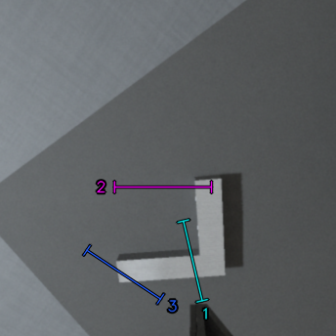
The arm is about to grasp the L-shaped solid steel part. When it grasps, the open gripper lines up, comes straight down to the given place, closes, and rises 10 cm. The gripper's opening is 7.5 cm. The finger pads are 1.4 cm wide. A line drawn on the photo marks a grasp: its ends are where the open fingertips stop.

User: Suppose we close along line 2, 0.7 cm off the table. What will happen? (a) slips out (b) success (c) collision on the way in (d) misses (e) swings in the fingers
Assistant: c
